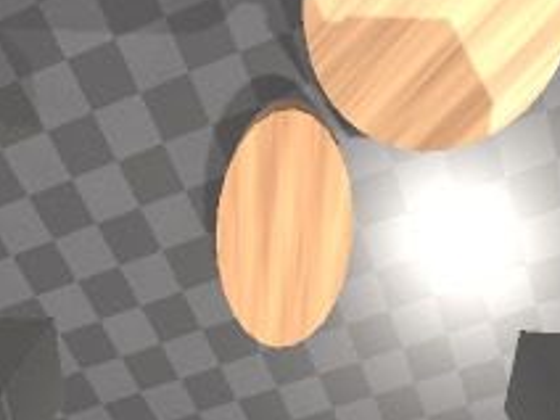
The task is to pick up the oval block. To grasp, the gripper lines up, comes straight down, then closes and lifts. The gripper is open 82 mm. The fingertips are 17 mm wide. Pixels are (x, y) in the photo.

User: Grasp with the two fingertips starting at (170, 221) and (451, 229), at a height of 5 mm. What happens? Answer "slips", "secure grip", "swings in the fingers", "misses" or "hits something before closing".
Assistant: secure grip
